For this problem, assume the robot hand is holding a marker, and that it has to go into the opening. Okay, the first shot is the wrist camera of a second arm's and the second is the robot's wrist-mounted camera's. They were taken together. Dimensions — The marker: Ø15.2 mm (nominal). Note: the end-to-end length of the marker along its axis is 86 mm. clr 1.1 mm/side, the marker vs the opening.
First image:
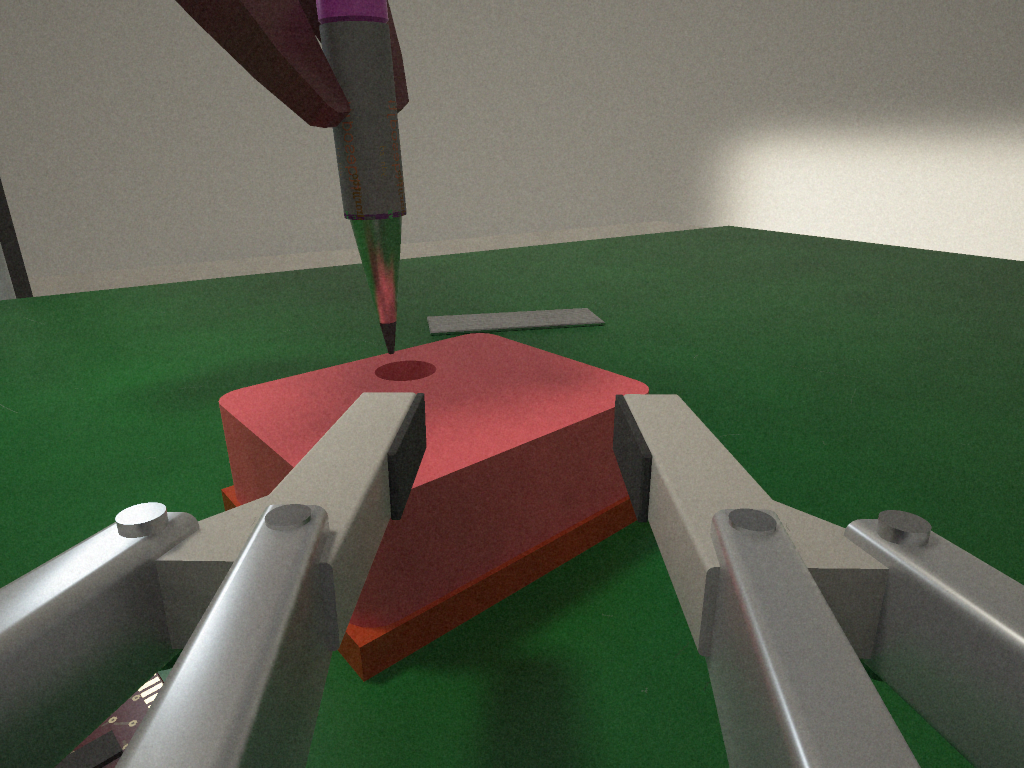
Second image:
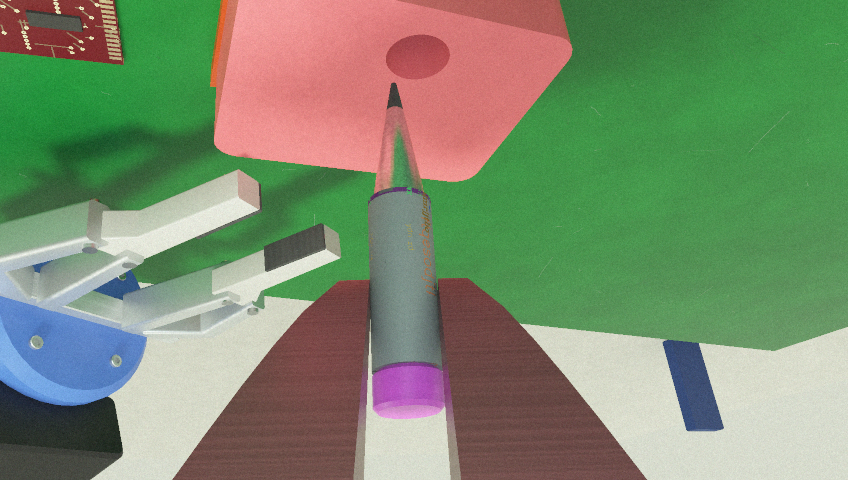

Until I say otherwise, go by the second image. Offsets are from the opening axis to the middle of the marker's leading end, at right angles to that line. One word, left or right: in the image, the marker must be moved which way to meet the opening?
right
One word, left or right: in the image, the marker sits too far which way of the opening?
left
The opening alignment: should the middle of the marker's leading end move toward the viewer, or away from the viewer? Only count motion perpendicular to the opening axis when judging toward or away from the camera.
toward
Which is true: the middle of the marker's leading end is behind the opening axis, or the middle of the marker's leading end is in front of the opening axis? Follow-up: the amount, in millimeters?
1 mm behind
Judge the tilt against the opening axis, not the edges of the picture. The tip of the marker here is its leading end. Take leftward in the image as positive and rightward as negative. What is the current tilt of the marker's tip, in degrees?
-3°
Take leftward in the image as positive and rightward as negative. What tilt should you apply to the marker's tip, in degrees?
3°
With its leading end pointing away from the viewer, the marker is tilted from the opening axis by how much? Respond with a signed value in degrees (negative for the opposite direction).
0
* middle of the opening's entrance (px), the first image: (405, 370)
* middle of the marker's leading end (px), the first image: (391, 353)
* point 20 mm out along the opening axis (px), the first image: (400, 301)
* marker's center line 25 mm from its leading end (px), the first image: (381, 261)
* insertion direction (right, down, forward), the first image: [0.01, 0.94, 0.35]
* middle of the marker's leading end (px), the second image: (393, 84)
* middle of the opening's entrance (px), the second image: (417, 57)
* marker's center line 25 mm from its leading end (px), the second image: (397, 163)
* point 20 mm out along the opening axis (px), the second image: (425, 117)
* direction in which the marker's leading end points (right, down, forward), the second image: [-0.06, -0.89, 0.45]
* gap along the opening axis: 7 mm
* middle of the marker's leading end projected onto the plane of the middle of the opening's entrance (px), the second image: (391, 63)
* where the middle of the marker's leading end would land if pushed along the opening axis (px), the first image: (393, 378)
